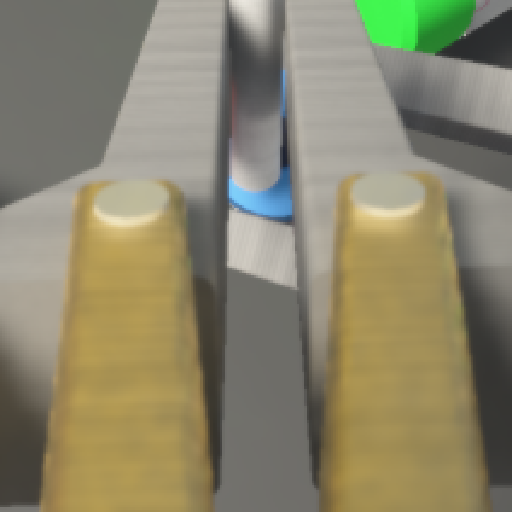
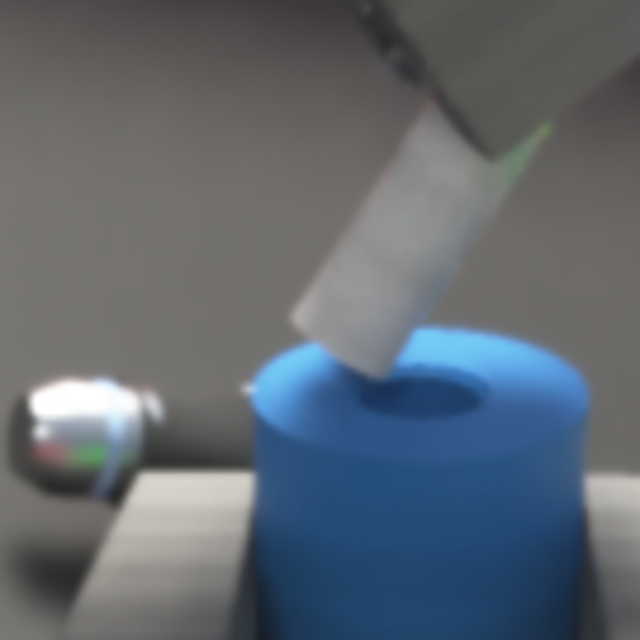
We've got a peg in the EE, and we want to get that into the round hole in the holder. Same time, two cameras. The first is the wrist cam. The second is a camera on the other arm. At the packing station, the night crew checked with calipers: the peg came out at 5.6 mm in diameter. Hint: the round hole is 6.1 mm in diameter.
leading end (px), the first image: [255, 171]
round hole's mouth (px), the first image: [277, 141]
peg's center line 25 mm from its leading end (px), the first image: [257, 14]
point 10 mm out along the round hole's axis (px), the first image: [278, 131]
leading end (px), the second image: [339, 346]
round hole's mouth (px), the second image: [420, 390]
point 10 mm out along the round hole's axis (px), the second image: [422, 197]
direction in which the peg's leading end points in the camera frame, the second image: [-0.54, 0.83, 0.15]
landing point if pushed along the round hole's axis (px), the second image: [339, 377]
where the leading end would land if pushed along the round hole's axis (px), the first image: [255, 172]

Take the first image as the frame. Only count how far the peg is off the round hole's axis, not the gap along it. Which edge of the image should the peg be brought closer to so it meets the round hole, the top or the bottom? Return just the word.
top

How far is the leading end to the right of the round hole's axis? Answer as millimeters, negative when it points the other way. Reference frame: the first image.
-2.6

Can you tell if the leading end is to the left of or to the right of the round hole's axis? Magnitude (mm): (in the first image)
left, 2.6 mm

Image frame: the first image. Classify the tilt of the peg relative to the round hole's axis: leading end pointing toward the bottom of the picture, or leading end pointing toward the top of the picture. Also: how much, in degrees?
down, 33.1 degrees

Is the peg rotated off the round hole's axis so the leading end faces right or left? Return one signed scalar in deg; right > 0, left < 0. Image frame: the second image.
-32.2

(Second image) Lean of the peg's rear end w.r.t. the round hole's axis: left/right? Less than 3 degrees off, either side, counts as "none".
right
